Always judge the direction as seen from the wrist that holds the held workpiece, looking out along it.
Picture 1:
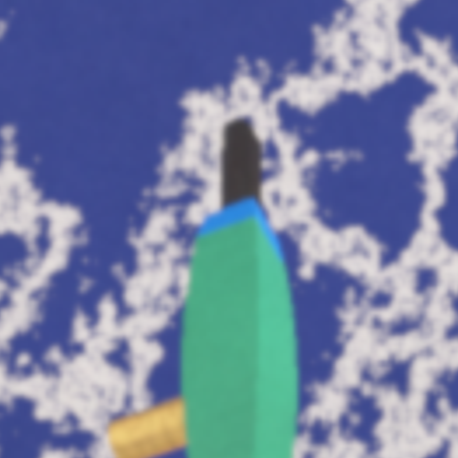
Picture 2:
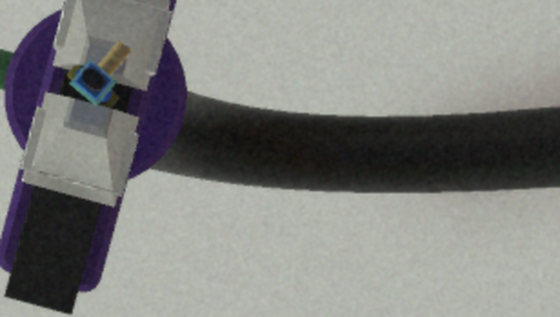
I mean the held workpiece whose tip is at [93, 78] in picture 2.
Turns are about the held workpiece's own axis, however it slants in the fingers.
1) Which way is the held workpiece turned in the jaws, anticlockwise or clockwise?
Anticlockwise
